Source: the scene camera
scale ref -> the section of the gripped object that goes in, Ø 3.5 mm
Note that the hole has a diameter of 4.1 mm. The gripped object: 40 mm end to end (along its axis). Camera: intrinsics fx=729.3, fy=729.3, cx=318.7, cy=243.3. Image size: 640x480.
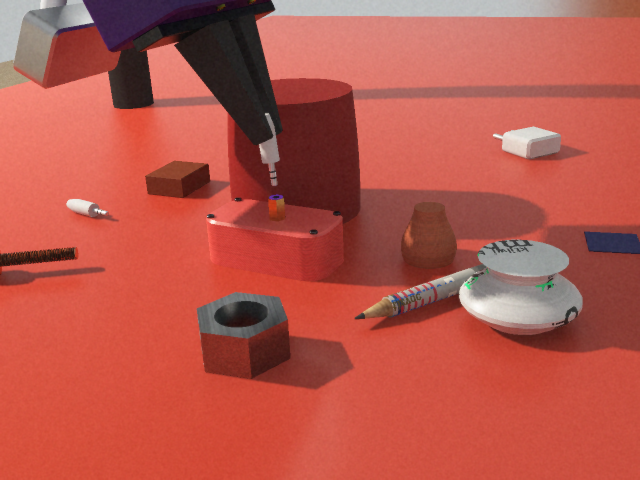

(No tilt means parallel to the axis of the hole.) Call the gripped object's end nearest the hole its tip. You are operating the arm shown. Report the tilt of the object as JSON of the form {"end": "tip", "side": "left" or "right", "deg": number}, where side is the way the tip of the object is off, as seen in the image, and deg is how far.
{"end": "tip", "side": "right", "deg": 5}
